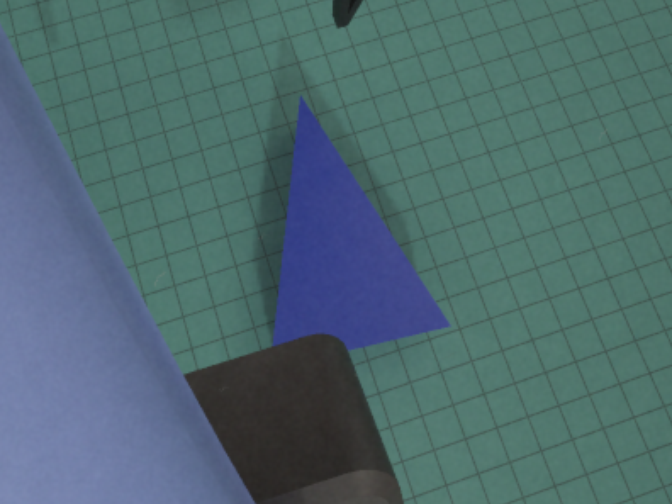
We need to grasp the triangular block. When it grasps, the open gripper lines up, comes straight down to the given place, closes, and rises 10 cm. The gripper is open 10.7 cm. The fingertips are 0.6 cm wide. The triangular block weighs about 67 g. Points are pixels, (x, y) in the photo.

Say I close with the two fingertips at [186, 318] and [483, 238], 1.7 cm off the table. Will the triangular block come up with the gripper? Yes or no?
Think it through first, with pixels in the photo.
Way in: clear.
The fingers overlap it by 1.2 cm from their tips.
Width at the pads: 4.5 cm
Once gripped, the pads press on it about 20° from head-on.
Weight: about 67 g
Center of mass: [336, 261], 0.6 cm horizontally from the middle of where it's gripped
The pads can hold that.
Answer: Yes
